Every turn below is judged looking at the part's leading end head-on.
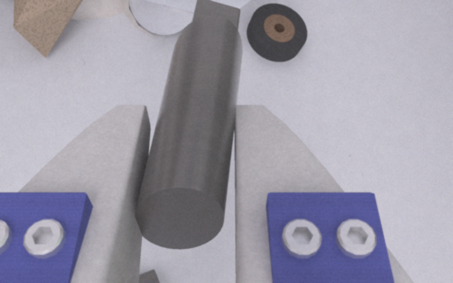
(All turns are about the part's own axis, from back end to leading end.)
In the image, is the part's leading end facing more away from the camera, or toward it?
Away
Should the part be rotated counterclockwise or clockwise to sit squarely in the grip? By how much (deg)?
Clockwise, 15 deg
